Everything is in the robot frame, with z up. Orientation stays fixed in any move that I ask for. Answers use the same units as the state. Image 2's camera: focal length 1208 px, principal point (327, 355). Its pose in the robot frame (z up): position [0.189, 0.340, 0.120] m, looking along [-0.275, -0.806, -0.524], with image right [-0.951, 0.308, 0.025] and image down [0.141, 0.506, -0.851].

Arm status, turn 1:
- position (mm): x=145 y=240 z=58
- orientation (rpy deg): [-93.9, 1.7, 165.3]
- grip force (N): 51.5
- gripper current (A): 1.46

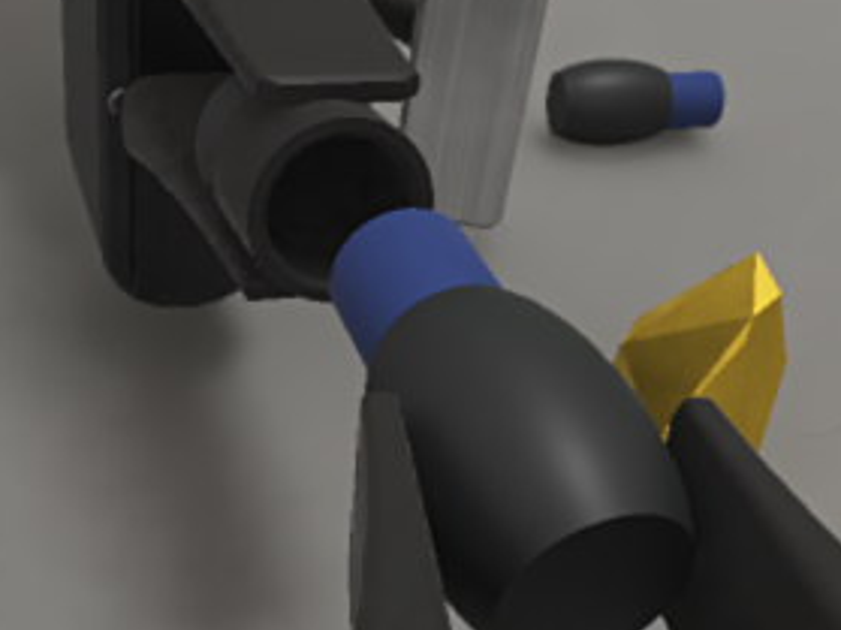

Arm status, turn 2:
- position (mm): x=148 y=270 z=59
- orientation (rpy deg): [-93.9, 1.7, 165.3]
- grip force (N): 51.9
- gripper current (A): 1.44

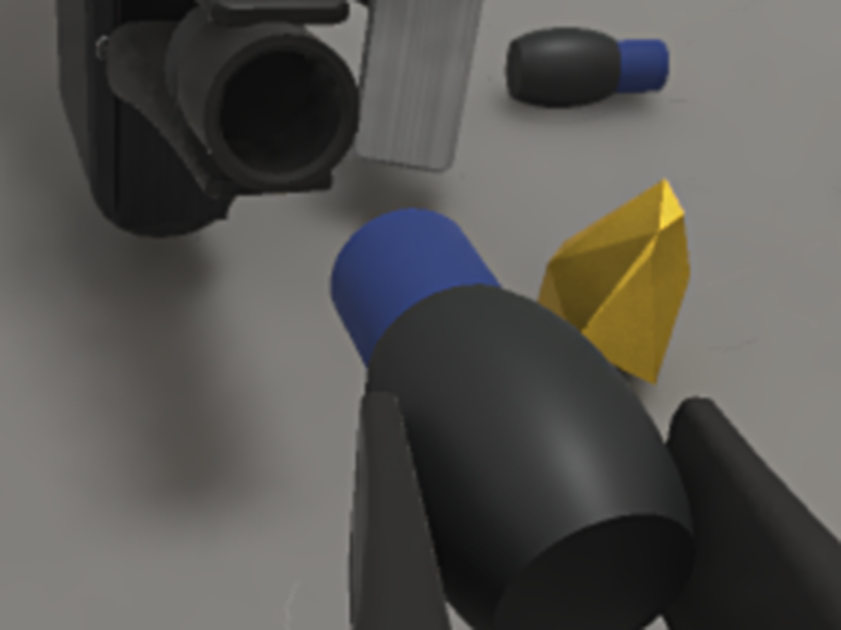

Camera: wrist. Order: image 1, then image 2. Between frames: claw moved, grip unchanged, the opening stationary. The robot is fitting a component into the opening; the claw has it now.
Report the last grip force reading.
51.9 N
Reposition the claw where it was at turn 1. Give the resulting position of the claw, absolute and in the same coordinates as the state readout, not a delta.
x=145 y=240 z=58
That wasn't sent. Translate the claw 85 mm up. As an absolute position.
x=148 y=270 z=144
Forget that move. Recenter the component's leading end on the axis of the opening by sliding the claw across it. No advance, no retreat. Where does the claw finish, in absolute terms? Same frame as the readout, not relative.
x=149 y=270 z=63
